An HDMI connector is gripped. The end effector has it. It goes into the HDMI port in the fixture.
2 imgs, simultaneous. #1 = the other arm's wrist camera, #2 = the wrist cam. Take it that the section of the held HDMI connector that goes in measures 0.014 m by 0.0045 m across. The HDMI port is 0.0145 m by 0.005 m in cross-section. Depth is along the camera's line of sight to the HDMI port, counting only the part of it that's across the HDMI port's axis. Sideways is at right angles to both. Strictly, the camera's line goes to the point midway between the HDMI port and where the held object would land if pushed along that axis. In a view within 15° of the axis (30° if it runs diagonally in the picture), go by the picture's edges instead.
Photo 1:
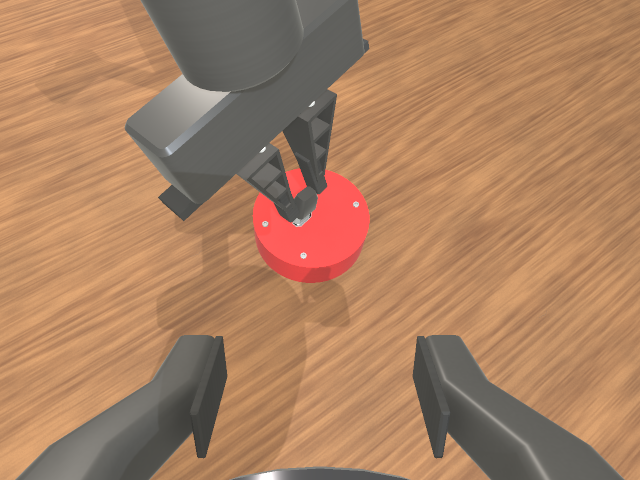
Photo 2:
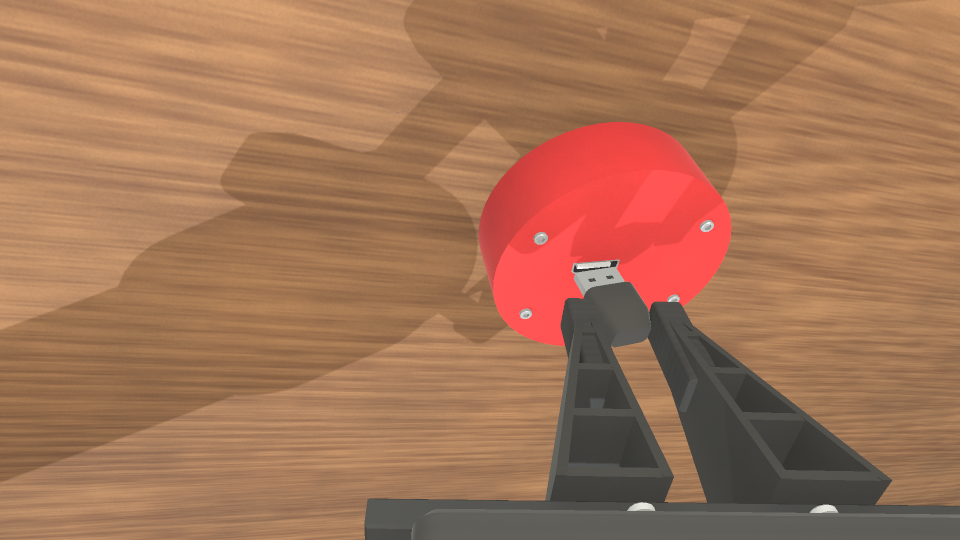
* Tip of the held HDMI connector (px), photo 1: (302, 218)
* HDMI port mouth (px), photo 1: (303, 218)
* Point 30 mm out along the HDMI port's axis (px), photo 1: (304, 193)
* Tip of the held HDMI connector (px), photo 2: (593, 274)
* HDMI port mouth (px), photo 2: (594, 268)
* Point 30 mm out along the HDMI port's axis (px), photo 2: (628, 341)
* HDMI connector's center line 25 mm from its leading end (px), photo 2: (629, 334)
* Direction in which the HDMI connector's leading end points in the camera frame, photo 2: [-0.29, -0.69, 0.66]
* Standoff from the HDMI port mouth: 2.6 mm
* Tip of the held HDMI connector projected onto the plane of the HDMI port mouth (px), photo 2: (591, 268)
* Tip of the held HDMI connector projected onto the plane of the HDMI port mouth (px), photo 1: (301, 220)
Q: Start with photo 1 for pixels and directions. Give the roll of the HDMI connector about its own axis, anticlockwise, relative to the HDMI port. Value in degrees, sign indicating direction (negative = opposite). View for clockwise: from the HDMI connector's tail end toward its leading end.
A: -2
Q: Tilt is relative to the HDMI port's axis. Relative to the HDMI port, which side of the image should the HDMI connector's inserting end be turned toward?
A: Right
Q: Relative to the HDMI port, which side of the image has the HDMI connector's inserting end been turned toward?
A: Left
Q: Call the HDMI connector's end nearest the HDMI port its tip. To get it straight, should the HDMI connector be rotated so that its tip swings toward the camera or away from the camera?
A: Away from the camera
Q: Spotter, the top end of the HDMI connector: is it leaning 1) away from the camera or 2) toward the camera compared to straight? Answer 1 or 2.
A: 1
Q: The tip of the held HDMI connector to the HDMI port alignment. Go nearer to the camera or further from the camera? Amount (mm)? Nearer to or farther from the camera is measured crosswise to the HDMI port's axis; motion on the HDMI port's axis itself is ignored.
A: Further, 1.0 mm
